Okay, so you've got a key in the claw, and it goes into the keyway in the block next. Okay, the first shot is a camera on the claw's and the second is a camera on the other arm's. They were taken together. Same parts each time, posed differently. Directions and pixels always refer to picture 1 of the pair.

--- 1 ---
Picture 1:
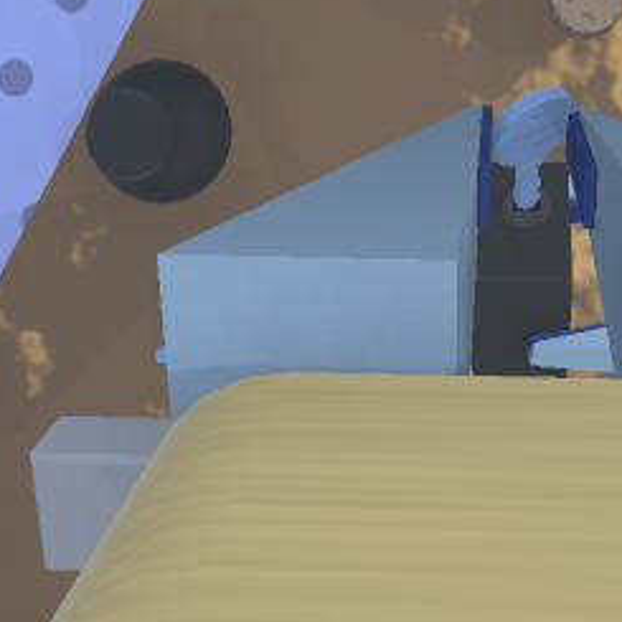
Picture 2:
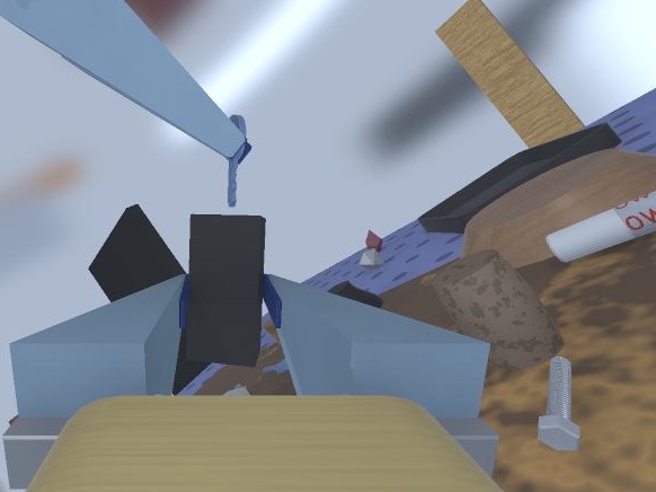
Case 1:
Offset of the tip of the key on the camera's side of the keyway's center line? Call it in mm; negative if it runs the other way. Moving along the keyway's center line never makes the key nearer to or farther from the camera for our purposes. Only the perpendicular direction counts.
2.3
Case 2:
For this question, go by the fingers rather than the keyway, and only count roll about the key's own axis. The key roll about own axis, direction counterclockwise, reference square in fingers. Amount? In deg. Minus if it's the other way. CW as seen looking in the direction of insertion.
31
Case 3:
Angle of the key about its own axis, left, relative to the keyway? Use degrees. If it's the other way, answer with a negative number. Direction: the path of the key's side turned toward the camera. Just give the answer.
-31
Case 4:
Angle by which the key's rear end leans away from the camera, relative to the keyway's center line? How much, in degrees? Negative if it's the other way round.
0
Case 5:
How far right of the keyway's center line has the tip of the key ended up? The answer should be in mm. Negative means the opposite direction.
0.1
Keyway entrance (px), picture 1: (526, 205)
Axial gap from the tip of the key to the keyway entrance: 4.3 mm

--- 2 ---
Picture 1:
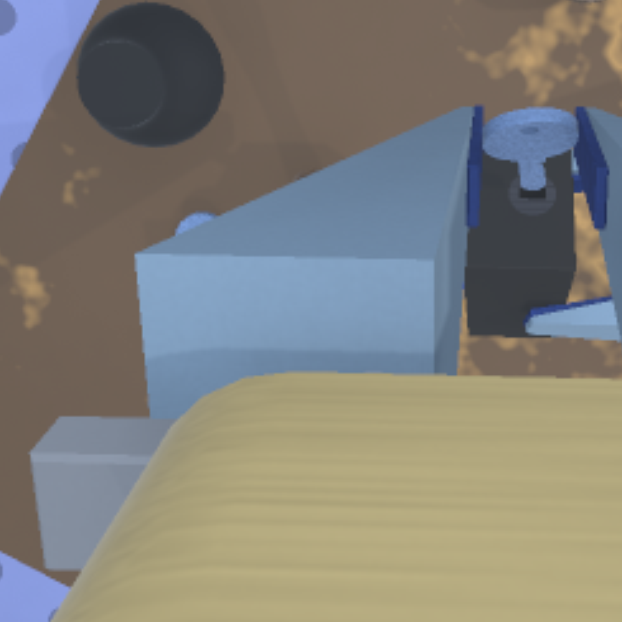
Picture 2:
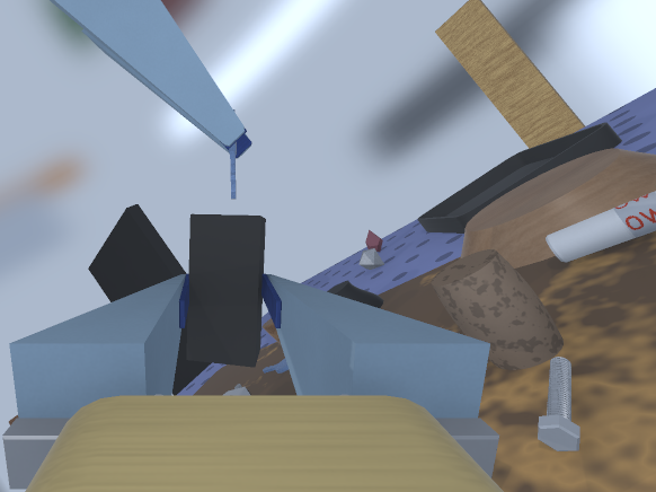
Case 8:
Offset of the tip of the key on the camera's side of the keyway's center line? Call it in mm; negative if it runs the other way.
1.5
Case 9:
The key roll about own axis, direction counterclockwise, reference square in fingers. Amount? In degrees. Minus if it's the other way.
6
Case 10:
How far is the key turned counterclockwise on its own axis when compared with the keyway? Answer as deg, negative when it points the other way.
6
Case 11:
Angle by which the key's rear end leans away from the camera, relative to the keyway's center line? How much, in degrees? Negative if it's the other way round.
-4
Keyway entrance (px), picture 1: (532, 193)
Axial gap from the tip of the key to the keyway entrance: 8.3 mm

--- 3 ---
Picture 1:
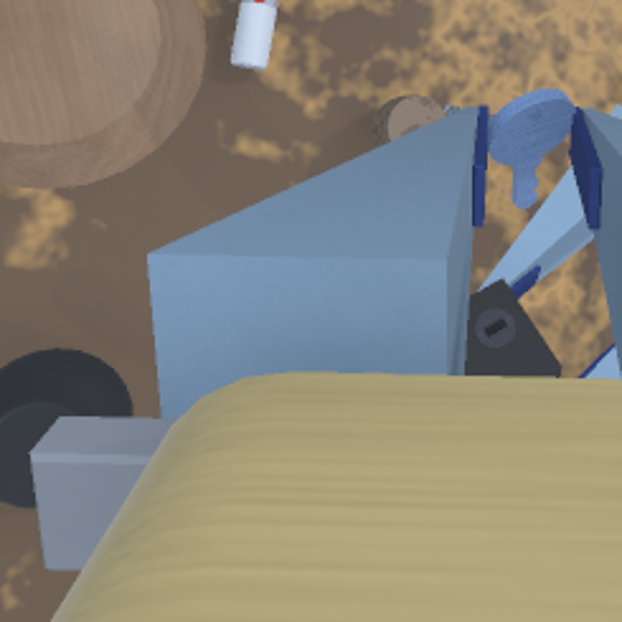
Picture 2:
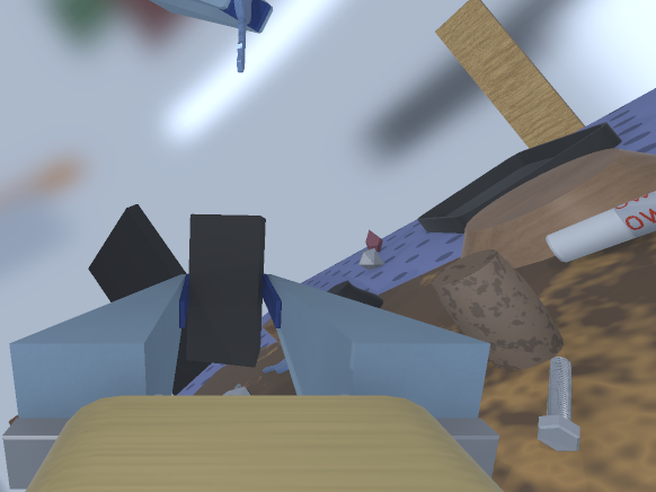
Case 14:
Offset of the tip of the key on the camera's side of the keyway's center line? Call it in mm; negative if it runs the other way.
-5.5
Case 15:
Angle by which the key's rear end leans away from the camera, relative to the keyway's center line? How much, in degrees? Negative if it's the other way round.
0
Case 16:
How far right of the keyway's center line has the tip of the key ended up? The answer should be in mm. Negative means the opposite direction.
6.4
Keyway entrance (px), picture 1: (495, 327)
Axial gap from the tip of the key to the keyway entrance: 64.5 mm
